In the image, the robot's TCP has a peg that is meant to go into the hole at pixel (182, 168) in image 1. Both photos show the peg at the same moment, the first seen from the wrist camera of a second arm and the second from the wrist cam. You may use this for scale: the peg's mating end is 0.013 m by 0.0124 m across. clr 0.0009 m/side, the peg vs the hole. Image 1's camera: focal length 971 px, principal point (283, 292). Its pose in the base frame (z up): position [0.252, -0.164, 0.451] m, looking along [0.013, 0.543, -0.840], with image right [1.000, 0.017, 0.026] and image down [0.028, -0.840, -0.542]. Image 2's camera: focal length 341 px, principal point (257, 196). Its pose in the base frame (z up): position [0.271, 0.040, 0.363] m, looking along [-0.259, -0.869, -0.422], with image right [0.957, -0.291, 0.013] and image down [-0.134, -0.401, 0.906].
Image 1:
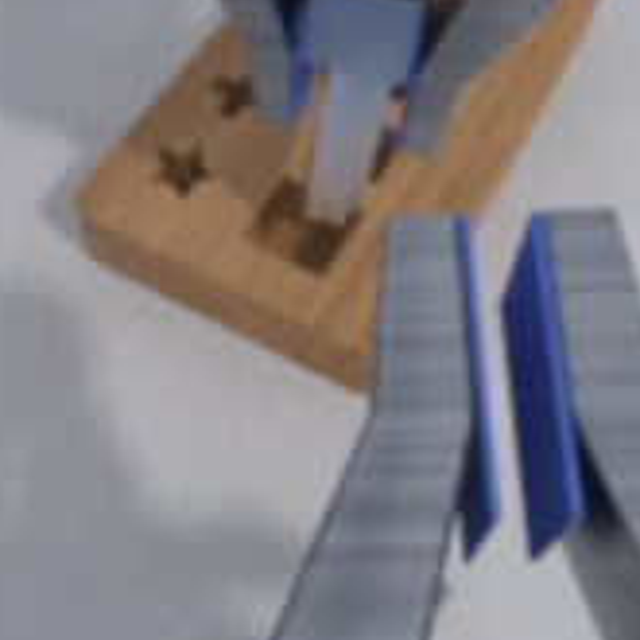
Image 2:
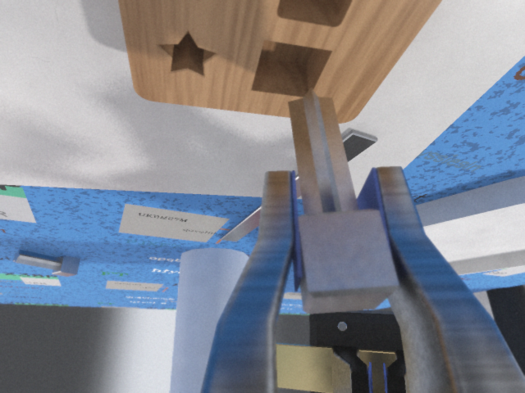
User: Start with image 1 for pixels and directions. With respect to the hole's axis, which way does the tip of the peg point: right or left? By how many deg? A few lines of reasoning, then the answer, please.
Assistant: Tip at (329, 204)
30 mm back along its center line: (352, 90)
If it were straight, that would be at (340, 99)
The difference has a component of 12.4 px right
At about 5.61 px/mm, that's 12.4 / 5.61 = 2.2 mm
Its tail end leans asin(2.2 / 30) = 4° that way, so its tip points left
Final answer: left, 4°

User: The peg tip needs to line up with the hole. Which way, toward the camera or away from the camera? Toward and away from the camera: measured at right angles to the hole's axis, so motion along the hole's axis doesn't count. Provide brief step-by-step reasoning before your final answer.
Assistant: Image 1: tip at (329, 204), hole at (182, 168)
Image 2: tip at (309, 105), hole at (187, 57)
Let g be the gap along the axis, d the offset away from image 1's camera, and s the offset to the right in image 1
s ≈ 31.2 mm
In image 1 it looks -9.5 mm out along the axis: 0.65 g + 0.76 d - 0.08 s = -9.5
In image 2 it looks 6.7 mm out along the axis: 0.69 g - 0.6 d - 0.4 s = 6.7
Solving: g = 11.3 mm, d = -18.9 mm
Final answer: away

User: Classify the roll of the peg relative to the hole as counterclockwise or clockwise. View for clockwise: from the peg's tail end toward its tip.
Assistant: counterclockwise

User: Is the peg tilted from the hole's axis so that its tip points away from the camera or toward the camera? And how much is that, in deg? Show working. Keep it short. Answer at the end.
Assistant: If it were straight, the peg would be seen about 38° from end-on
It's seen about 43° from end-on
Its tail end leans 43 - 38 = 5° away from the camera, so its tip points toward the camera
Final answer: toward, 5°

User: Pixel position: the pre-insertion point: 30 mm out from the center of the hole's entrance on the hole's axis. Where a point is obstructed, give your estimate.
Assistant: (172, 69)

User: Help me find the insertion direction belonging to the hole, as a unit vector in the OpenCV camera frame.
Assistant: [-0.03, 0.54, 0.84]

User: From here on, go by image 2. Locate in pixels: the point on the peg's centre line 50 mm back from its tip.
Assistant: (339, 266)

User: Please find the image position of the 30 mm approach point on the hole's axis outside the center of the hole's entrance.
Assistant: (178, 143)

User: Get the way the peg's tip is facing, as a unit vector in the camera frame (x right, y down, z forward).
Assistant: [-0.06, -0.86, 0.50]

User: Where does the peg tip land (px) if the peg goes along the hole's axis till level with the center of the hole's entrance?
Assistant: (306, 75)

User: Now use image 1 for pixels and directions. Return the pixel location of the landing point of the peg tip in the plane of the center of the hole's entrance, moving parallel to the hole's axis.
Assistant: (325, 237)
